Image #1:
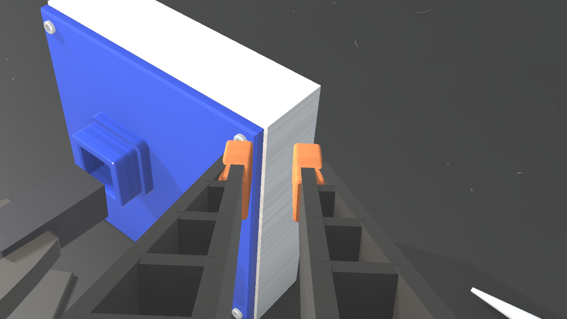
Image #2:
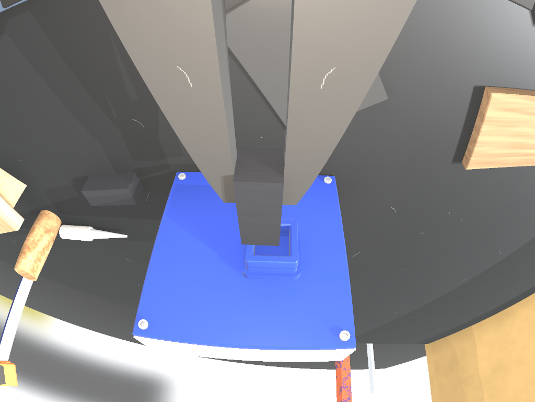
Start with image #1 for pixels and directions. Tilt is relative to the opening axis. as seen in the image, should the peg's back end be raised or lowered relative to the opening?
it should be lowered.

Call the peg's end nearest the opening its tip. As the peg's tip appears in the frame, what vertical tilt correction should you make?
Tip tilted up

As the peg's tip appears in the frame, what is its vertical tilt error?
Tip tilted down

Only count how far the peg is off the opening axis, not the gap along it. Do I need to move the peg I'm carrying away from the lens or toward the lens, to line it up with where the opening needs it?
I need to move it away from the lens.

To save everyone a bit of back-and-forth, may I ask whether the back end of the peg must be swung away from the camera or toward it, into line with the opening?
Away

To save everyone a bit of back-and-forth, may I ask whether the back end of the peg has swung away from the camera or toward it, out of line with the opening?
Toward

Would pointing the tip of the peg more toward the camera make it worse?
No

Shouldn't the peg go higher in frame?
Yes

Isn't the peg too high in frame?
No
